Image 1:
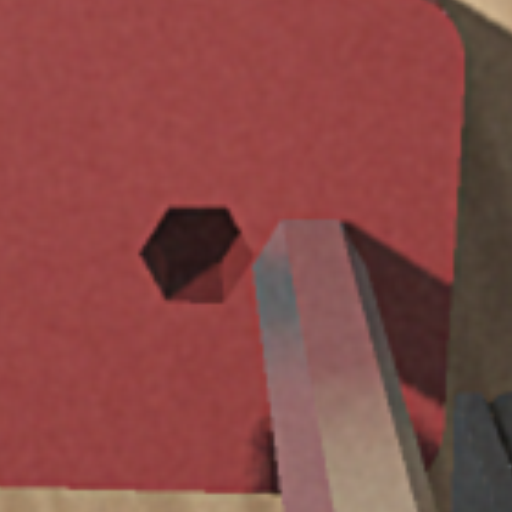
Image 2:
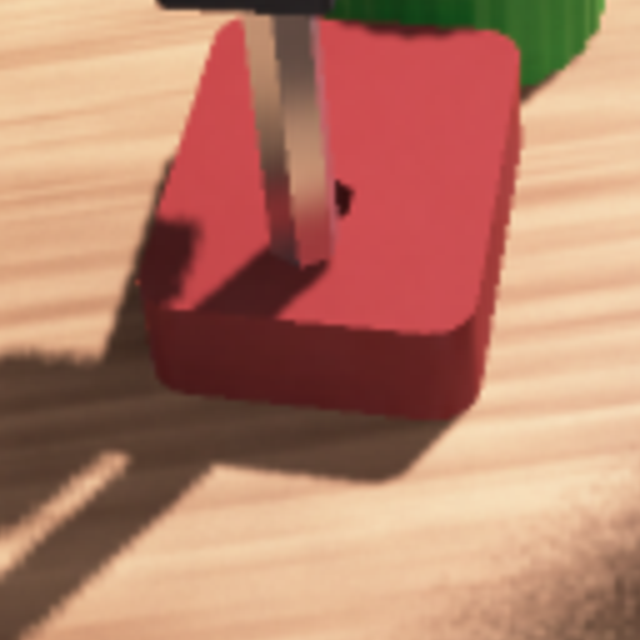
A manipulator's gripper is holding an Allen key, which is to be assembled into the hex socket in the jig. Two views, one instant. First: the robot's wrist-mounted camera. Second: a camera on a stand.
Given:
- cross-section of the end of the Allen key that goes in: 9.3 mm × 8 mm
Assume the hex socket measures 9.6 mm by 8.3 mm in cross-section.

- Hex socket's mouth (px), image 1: [196, 254]
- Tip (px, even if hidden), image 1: [308, 264]
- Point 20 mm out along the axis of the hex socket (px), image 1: [199, 337]
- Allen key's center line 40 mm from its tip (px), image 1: [348, 456]
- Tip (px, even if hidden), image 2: [305, 244]
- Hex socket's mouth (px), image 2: [320, 199]
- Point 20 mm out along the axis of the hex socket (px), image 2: [308, 86]
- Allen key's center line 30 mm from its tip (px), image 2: [286, 70]
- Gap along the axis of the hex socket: 1.1 mm
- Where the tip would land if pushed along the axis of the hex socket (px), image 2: [306, 250]
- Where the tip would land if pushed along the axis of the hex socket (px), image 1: [308, 260]
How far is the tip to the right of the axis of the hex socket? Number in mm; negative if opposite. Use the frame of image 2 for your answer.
-2.5
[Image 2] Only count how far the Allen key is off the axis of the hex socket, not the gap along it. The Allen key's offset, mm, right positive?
-2.5 mm
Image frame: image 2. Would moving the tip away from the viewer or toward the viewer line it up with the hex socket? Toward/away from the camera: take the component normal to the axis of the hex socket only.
Away
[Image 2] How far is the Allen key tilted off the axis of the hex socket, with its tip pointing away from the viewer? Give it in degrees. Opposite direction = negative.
0
